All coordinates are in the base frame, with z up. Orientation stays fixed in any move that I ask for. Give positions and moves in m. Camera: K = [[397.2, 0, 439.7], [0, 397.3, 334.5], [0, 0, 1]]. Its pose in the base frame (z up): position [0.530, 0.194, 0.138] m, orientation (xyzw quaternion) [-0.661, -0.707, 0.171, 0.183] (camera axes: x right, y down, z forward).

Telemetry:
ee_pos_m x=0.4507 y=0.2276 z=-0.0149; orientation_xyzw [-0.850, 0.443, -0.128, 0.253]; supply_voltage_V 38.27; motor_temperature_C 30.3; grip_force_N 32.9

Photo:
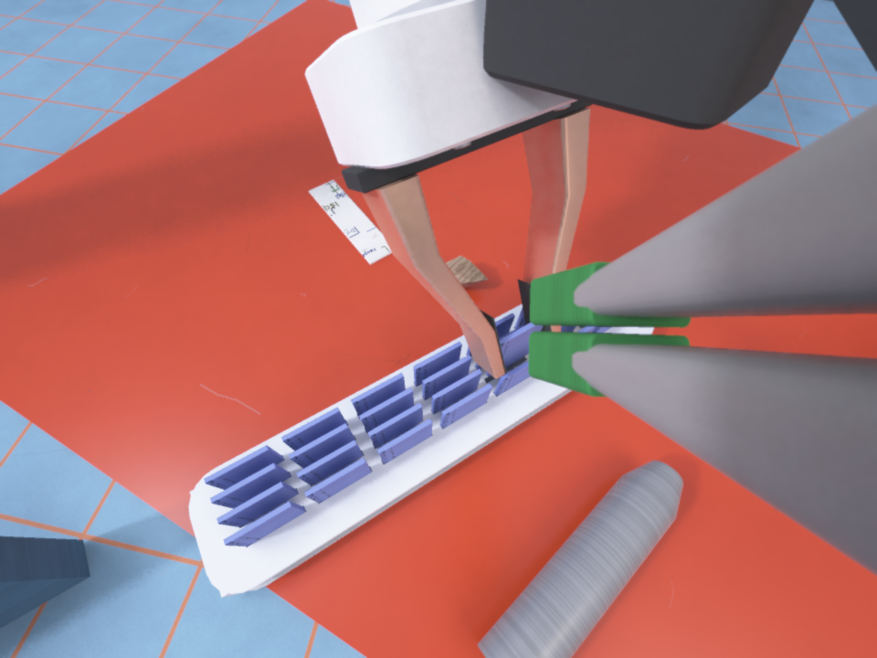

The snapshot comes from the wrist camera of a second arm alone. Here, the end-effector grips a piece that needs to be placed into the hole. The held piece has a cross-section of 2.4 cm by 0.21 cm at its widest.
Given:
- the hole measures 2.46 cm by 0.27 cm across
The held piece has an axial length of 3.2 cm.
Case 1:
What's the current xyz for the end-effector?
x=0.4507 y=0.2276 z=-0.0149

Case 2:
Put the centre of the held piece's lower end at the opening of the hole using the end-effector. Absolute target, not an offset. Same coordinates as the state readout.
x=0.4507 y=0.2278 z=-0.0216
